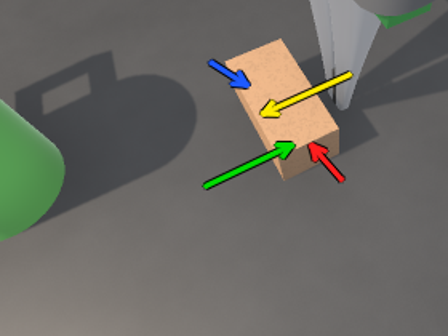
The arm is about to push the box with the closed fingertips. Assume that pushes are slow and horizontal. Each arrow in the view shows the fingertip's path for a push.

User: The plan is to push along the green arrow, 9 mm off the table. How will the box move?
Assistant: It slides, and turns counterclockwise by about 20° (seen from above).
